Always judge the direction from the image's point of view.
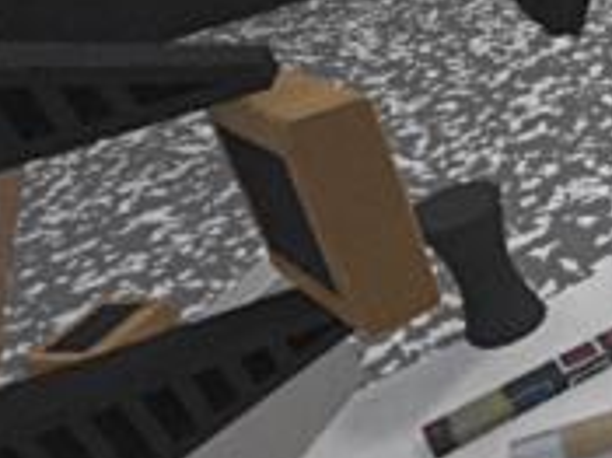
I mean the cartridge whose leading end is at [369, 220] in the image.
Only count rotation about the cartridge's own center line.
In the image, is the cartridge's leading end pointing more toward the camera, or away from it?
Toward

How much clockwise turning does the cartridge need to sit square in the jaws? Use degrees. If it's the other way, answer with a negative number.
-6

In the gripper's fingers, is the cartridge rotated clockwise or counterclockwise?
Clockwise
